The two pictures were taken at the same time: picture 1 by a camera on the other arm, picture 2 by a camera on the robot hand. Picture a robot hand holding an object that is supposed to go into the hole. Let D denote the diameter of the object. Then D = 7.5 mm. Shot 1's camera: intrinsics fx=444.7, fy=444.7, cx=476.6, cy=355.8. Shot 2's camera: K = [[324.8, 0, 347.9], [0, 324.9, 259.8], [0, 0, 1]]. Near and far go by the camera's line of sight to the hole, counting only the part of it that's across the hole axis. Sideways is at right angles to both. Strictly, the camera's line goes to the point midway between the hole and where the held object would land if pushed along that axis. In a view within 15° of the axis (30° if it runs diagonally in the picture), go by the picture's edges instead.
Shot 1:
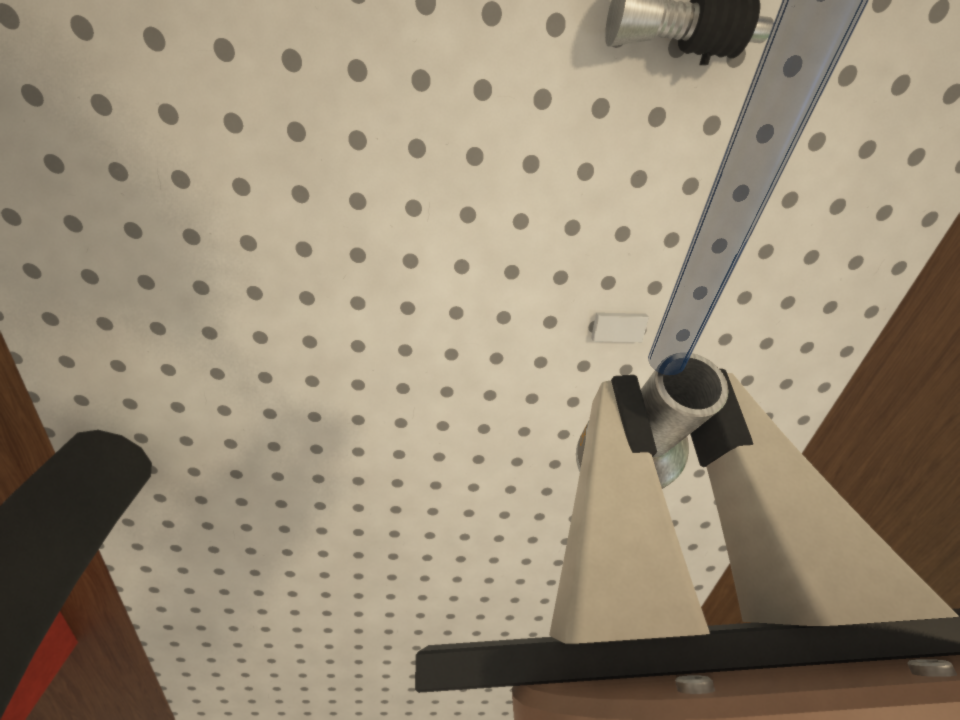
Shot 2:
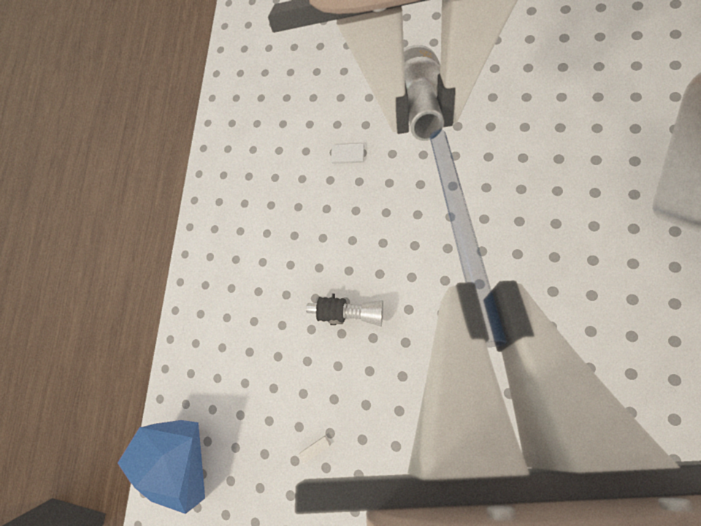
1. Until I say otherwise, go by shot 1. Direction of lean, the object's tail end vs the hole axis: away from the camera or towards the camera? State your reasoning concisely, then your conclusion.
If it were straight, the object would be seen about 34° from end-on
It's seen about 40° from end-on
Its tail end leans 40 - 34 = 6° away from the camera, so its tip points towards the camera
So: Away
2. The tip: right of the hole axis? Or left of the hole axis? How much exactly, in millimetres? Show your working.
Tip at [666, 360], hole at [692, 382]
Gap along the axis ≈ 1.6 mm
Pushed straight in, it lands at [663, 364]
Its miss has a component of 33.7 px left
Scale that way ≈ 5.03 px/mm
Offset = 33.7 / 5.03 = 6.7 mm
So: 6.7 mm left
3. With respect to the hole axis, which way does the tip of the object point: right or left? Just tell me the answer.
Right
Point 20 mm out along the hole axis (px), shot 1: [738, 333]
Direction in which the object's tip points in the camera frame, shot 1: [0.08, 0.61, 0.79]
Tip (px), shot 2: [437, 136]
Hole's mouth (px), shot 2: [427, 126]
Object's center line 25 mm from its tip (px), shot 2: [448, 175]
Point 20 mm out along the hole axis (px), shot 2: [433, 151]
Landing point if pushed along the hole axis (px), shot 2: [437, 134]
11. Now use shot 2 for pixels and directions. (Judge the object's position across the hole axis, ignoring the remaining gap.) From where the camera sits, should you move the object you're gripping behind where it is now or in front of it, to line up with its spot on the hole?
In front
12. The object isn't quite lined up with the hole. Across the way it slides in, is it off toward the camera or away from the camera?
away
